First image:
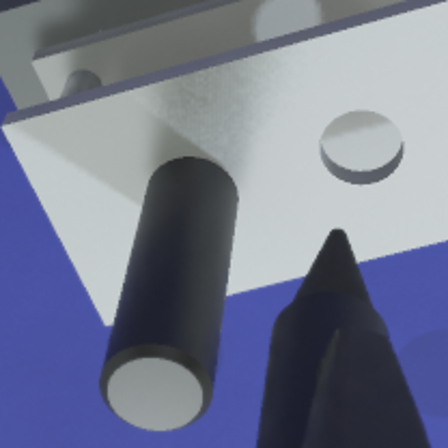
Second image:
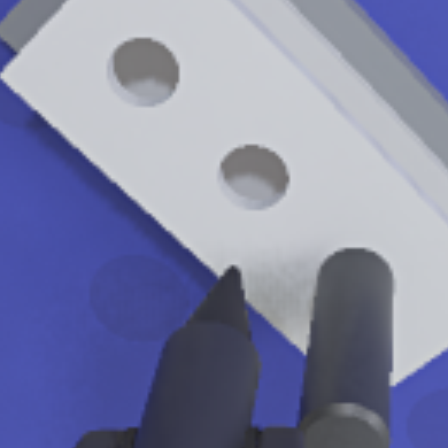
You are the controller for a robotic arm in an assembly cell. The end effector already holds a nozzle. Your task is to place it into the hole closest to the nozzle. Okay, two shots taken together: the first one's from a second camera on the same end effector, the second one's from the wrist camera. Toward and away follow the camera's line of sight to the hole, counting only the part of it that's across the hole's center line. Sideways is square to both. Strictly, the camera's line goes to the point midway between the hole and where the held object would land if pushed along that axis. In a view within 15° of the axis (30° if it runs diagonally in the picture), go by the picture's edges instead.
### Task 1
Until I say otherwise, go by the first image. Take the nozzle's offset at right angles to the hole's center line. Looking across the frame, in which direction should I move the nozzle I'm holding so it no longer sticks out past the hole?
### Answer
To the right.
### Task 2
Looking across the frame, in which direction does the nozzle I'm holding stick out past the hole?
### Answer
To the left.
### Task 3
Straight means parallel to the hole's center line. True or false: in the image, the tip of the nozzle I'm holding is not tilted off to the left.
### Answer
True
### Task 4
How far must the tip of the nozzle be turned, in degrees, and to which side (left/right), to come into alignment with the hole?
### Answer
2 degrees, left
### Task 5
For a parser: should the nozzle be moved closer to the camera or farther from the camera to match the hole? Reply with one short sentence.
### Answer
It should be moved farther from the camera.
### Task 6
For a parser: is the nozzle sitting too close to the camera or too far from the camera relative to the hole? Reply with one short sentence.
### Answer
It is too close to the camera.
